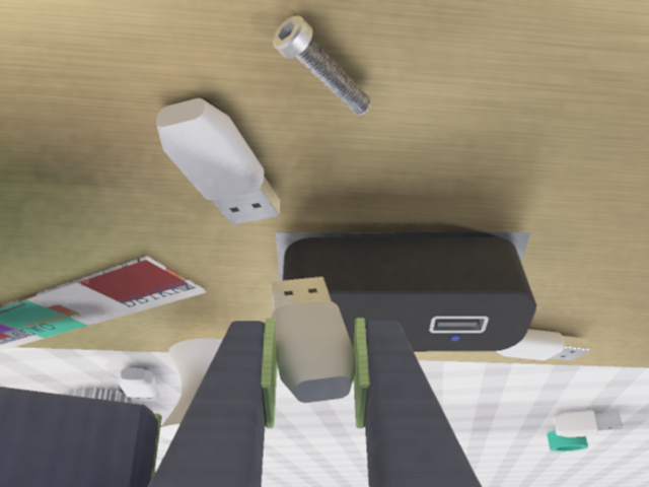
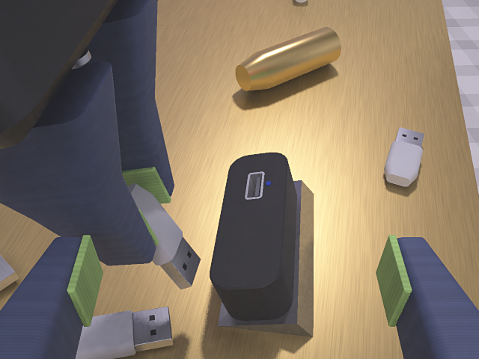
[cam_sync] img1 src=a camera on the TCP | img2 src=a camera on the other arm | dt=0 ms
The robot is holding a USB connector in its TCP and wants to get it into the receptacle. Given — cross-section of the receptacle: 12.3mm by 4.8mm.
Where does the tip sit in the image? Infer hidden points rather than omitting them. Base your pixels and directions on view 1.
x=297, y=287
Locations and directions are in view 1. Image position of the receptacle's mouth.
x=458, y=324
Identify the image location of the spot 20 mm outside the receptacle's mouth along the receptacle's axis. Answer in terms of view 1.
x=474, y=394
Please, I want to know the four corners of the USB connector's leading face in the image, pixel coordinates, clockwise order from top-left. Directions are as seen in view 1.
x=270, y=281, x=323, y=276, x=323, y=293, x=271, y=298
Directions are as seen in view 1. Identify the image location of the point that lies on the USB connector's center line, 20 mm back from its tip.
x=310, y=339
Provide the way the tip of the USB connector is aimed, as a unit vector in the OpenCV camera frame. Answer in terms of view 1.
[-0.16, -0.46, 0.88]
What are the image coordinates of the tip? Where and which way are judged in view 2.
x=191, y=274
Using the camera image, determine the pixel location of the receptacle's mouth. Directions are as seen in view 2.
x=254, y=185
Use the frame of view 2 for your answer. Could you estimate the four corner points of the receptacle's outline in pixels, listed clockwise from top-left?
x=250, y=174, x=262, y=173, x=259, y=196, x=246, y=198
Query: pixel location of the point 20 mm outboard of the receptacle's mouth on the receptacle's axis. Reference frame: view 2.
x=240, y=145
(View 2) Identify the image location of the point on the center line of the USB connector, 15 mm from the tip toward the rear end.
x=164, y=242
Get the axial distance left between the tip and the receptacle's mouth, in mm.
2.6 mm
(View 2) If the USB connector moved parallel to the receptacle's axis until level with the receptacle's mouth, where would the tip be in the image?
x=193, y=278
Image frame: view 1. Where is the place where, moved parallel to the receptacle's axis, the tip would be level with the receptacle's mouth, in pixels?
x=297, y=279
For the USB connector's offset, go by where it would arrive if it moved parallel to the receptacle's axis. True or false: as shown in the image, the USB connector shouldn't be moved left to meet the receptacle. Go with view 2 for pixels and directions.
True
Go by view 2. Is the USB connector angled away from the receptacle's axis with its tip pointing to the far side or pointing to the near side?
Near side
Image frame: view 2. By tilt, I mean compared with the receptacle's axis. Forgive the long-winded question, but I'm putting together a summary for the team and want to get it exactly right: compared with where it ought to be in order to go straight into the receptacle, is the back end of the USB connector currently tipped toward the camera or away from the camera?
Away
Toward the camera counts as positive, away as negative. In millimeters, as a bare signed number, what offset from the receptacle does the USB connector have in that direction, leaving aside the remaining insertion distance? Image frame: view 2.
28.7
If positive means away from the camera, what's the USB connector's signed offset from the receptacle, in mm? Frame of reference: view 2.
-28.7 mm
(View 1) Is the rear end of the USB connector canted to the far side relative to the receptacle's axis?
No
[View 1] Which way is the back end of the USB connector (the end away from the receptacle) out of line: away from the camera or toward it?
Toward it
